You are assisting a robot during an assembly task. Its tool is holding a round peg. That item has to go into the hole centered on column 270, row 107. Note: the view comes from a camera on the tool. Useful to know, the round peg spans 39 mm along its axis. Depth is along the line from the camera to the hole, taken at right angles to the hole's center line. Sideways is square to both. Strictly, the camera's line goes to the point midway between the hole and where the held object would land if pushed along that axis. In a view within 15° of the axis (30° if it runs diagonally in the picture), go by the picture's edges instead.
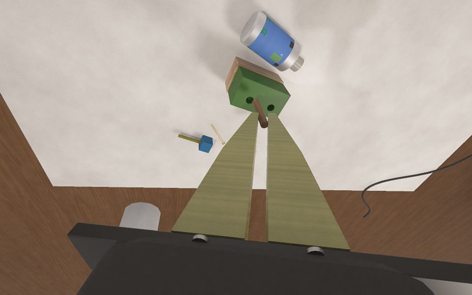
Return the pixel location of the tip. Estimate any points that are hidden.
[255, 101]
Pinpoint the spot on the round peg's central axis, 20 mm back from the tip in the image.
[259, 112]
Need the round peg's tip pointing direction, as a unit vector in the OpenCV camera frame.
[-0.11, -0.64, 0.76]
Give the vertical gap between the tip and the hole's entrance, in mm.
11.8
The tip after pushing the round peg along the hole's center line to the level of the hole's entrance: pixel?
[253, 95]
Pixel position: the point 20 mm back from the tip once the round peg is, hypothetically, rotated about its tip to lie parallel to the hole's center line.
[259, 112]
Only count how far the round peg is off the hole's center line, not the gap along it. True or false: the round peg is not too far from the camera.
True
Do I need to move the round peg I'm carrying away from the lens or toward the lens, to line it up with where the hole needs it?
I need to move it away from the lens.
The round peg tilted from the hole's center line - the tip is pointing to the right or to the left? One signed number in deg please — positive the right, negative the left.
0.0
